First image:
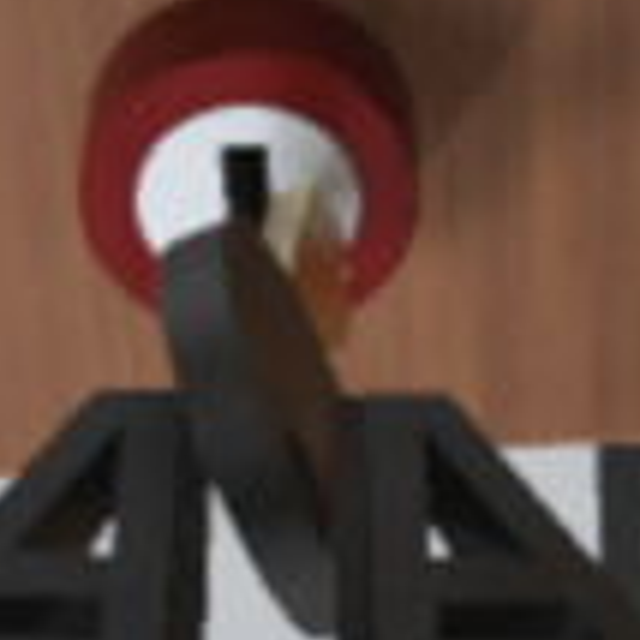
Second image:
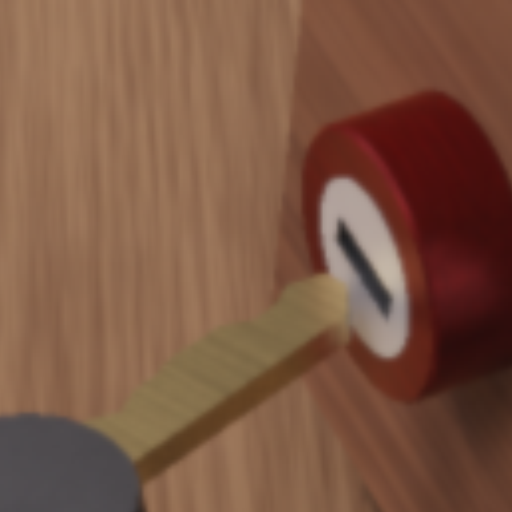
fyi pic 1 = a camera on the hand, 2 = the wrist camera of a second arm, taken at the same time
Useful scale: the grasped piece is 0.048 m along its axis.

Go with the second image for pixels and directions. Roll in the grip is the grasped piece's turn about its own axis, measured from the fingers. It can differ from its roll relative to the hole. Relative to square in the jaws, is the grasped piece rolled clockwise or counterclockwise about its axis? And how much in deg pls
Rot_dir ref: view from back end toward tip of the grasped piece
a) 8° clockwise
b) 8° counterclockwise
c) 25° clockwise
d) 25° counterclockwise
d
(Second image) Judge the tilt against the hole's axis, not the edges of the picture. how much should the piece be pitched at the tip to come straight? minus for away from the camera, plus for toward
+12°
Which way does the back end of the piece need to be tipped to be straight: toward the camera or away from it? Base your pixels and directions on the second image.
The back end needs to be tipped away from the camera.
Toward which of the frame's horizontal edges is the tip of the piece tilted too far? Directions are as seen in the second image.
Toward the top edge
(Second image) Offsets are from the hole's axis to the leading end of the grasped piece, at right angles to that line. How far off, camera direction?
5.1 mm too far from the camera.
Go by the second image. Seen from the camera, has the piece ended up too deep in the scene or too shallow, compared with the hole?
Too deep
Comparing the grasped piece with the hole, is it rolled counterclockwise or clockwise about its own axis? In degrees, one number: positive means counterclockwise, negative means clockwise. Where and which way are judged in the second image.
20
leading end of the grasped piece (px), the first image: (321, 232)
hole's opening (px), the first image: (248, 203)
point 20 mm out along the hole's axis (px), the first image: (241, 382)
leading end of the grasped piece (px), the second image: (337, 291)
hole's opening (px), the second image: (364, 268)
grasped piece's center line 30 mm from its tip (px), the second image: (60, 482)
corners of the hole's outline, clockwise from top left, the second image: (339, 213), (393, 296), (388, 324), (335, 241)
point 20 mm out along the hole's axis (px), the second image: (136, 351)
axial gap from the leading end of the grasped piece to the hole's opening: 0.8 mm
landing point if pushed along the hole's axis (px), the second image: (346, 288)
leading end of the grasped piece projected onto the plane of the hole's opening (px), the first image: (321, 226)
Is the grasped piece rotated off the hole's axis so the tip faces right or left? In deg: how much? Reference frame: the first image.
right, 4°
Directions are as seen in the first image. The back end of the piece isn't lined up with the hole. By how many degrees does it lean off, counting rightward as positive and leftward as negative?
-4°
